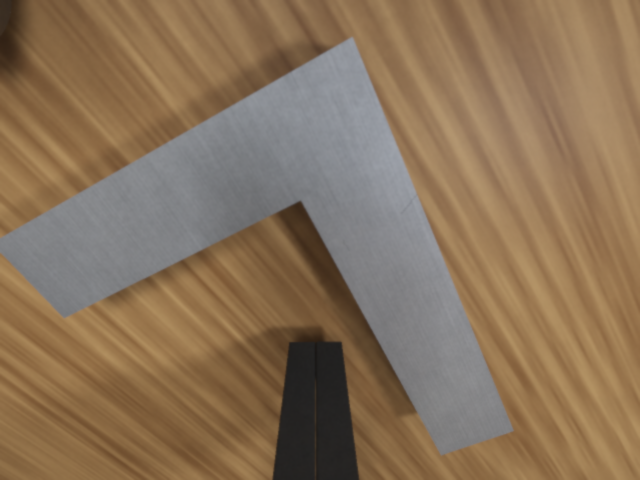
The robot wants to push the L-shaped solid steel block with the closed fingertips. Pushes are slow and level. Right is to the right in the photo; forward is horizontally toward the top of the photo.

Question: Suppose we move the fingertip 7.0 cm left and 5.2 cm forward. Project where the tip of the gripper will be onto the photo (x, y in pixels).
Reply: (73, 224)

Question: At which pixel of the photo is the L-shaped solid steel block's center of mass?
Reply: (317, 258)

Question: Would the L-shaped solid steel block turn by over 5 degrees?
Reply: Yes
